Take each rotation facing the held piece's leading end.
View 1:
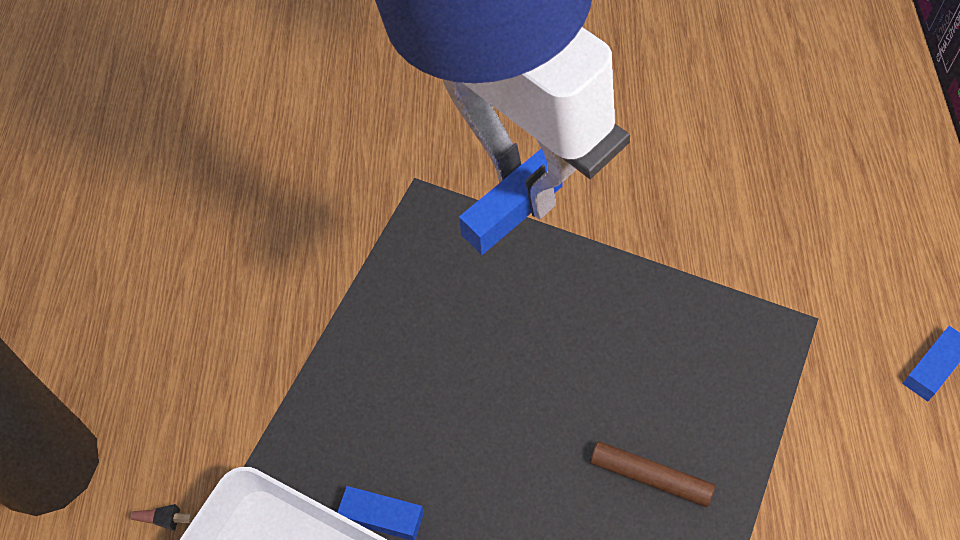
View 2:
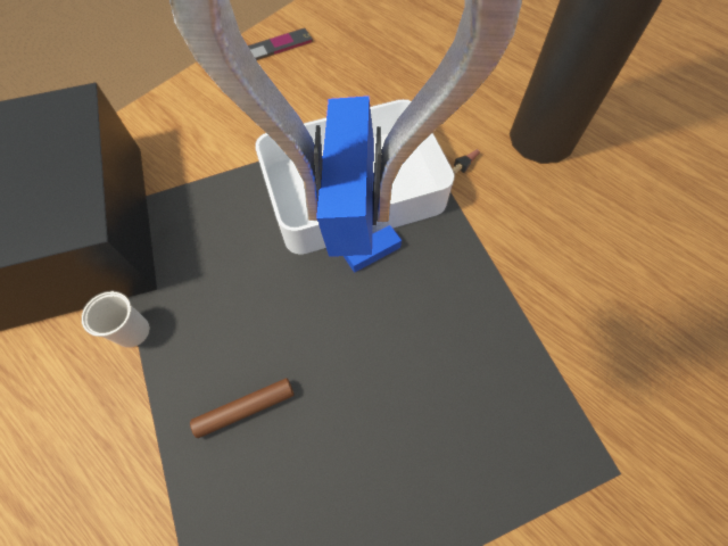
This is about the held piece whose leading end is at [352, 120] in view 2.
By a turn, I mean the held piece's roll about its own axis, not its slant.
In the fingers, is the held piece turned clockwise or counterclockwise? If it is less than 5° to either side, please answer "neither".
clockwise

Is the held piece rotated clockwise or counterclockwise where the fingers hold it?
clockwise
